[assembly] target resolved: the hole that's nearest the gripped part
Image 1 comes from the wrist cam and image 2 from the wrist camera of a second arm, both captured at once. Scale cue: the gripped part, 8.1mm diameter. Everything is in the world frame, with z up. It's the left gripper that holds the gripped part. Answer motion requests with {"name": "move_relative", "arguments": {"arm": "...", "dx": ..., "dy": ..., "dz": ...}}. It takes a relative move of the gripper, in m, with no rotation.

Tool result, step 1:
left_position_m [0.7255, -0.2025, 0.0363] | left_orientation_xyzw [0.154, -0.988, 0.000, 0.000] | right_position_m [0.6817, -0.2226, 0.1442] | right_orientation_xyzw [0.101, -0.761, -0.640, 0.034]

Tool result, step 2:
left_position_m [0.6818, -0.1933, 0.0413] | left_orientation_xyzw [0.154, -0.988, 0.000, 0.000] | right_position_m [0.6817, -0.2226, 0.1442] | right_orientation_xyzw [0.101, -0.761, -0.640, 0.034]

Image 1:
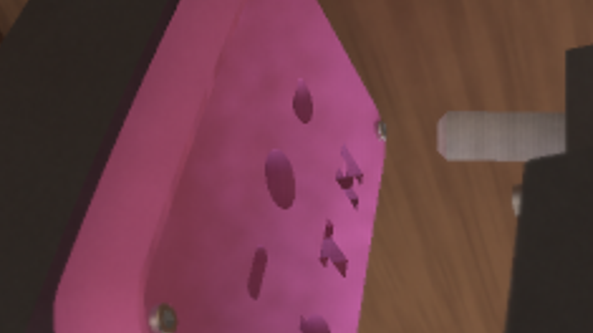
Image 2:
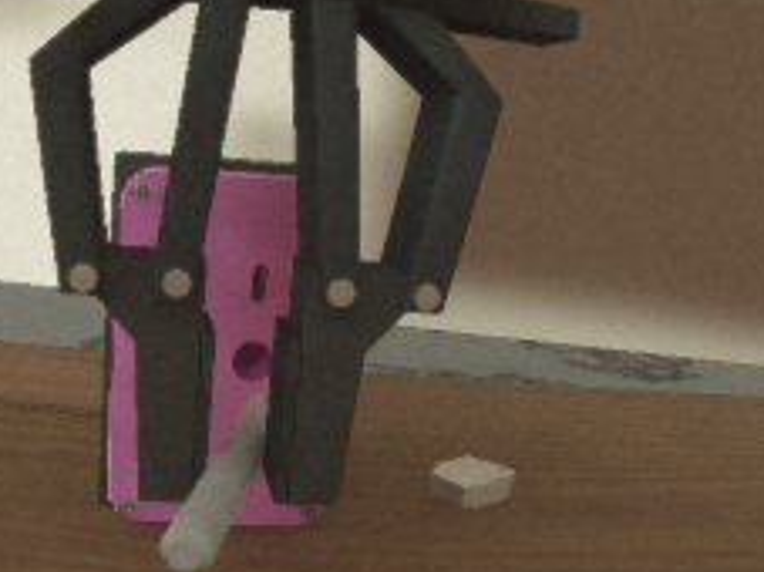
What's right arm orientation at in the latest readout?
[0.101, -0.761, -0.640, 0.034]
